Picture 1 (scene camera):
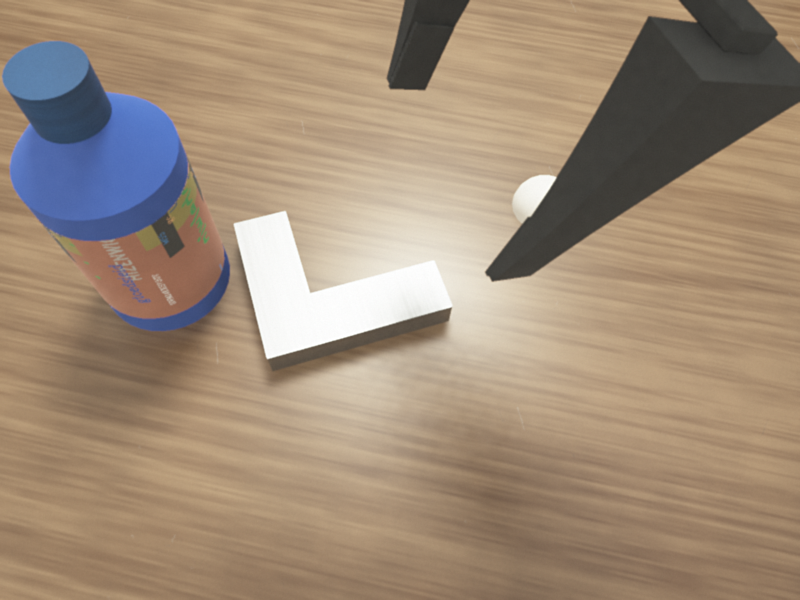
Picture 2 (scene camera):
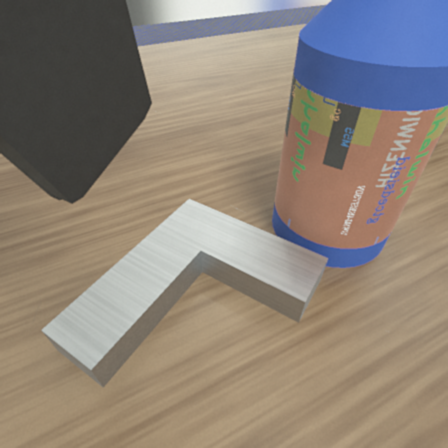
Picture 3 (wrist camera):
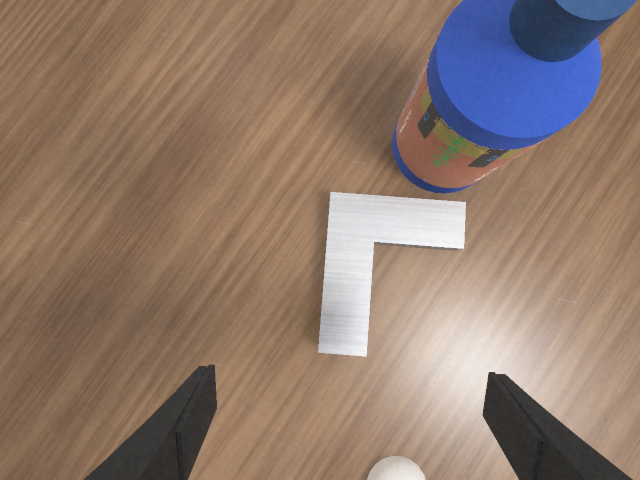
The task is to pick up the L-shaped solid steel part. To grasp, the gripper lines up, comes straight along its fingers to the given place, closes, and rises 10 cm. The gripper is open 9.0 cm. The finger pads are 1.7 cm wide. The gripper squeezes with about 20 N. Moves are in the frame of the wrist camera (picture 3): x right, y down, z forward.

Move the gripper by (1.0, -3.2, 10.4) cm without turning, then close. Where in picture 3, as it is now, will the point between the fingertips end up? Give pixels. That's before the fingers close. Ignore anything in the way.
(353, 270)

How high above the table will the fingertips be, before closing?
0.9 cm

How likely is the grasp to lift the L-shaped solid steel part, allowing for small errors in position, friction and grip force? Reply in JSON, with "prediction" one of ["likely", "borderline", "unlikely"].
{"prediction": "likely"}

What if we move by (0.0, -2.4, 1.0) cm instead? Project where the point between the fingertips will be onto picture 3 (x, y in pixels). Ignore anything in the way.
(348, 312)

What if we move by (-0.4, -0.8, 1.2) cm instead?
(335, 354)

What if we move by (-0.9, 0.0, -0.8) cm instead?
(323, 401)

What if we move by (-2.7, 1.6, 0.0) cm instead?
(271, 437)

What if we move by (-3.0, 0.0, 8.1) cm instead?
(283, 332)

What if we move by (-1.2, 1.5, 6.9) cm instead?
(315, 367)

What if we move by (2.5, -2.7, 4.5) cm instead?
(396, 290)

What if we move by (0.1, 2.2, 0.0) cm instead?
(353, 454)
